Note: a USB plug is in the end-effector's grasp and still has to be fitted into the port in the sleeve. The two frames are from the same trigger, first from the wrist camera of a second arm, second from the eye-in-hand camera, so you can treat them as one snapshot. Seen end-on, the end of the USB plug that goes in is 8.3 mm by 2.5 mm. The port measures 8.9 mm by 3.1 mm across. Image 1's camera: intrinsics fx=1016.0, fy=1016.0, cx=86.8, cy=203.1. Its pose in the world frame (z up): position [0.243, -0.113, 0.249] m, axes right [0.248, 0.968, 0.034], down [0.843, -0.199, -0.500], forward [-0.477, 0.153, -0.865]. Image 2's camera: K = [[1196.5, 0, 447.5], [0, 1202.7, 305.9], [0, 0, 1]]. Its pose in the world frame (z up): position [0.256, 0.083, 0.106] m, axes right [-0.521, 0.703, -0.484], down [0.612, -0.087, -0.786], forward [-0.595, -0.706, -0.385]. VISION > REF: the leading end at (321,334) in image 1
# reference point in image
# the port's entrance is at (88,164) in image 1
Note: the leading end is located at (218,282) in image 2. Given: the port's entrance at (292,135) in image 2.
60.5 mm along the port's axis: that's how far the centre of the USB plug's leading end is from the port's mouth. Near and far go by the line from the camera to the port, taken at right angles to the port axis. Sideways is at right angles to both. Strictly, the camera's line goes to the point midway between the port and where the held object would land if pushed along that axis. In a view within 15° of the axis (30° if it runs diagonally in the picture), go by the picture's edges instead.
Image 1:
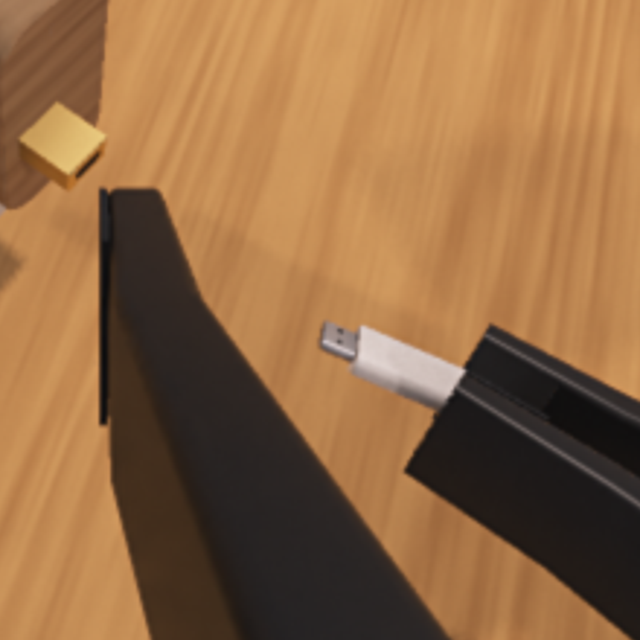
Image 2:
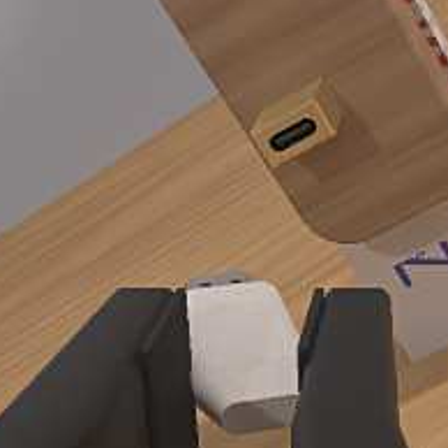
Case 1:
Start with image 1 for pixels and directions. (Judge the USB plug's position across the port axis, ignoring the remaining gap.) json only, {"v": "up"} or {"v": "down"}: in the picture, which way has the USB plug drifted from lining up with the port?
{"v": "down"}

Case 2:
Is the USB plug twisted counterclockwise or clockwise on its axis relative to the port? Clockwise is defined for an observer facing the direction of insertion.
clockwise

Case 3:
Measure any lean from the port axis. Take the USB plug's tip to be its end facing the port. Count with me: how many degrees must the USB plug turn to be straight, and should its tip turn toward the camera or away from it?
13 degrees, away from the camera.

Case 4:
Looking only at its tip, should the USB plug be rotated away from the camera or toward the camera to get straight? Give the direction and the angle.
Away from the camera, 13°

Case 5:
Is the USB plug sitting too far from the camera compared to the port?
No

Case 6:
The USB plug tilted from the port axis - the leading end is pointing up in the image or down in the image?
down

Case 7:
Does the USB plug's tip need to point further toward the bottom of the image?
No
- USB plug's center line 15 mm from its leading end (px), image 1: (392,365)
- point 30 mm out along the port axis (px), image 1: (200,243)
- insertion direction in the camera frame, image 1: [-0.78, -0.56, 0.29]
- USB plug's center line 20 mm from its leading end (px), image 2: (242,348)
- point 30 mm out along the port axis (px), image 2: (269,198)
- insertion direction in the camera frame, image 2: [0.00, -0.44, 0.90]
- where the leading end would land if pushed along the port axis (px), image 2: (279,131)
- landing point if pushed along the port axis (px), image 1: (83,165)

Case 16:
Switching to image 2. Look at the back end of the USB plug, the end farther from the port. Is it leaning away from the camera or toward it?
Toward it

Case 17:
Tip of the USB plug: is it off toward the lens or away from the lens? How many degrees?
Away from the lens, 10°
